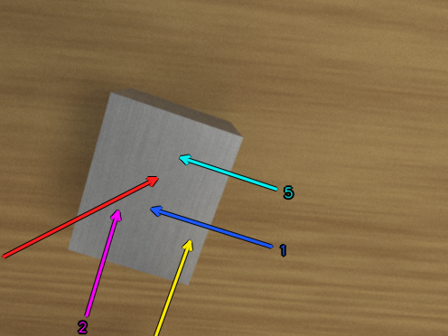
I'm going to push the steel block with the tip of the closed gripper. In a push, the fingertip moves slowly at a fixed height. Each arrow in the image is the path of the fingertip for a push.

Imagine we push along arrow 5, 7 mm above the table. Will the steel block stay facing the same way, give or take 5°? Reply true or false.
false

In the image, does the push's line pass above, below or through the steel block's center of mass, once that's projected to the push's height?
Above it

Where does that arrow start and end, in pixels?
From (276, 189) to (181, 157)
